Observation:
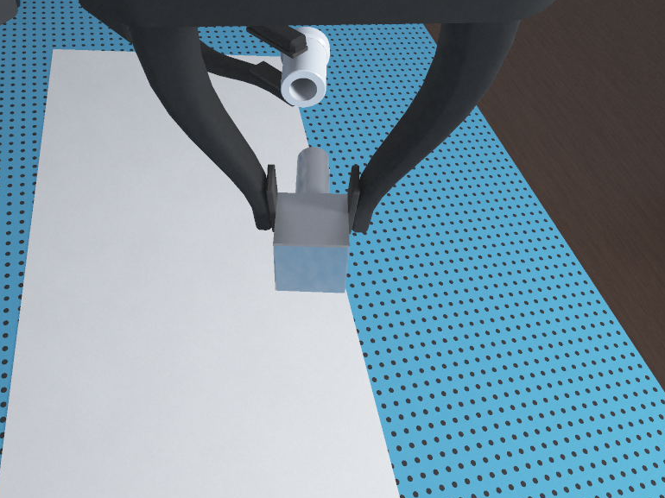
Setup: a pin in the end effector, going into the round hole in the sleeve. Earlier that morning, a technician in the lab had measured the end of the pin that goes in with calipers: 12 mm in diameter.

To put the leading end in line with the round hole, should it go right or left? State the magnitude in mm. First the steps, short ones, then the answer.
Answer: Leading end at (313,157), round hole at (303,89)
Gap along the axis ≈ 45.7 mm
Pushed straight in, it lands at (315,84)
Its miss has a component of 12.2 px right
Scale that way ≈ 2.3 px/mm
Offset = 12.2 / 2.3 = 5.3 mm
Answer: Left, 5.3 mm
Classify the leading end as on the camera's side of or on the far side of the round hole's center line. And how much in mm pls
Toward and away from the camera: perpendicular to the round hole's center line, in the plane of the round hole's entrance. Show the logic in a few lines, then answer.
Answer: Leading end at (313,157), round hole at (303,89)
Gap along the axis ≈ 45.7 mm
Pushed straight in, it lands at (315,84)
Its miss has a component of 5.2 px towards the camera
Scale that way ≈ 1.9 px/mm
Offset = 5.2 / 1.9 = 2.7 mm
Answer: Camera's side, 2.7 mm
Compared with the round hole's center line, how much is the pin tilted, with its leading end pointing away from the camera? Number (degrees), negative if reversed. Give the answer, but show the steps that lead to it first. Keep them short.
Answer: Leading end at (313,157)
50 mm back along its center line: (310,255)
If it were straight, that would be at (309,265)
The difference has a component of 9.2 px towards the camera
At about 1.81 px/mm, that's 9.2 / 1.81 = 5.1 mm
Its rear end leans asin(5.1 / 50) = 6° that way, so its leading end points away from the camera
Answer: 6
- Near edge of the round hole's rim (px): (303,78)
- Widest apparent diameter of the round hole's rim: 28 px
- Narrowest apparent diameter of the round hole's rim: 23 px
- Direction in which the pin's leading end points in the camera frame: [0.09, -0.71, 0.70]
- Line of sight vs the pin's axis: 38°
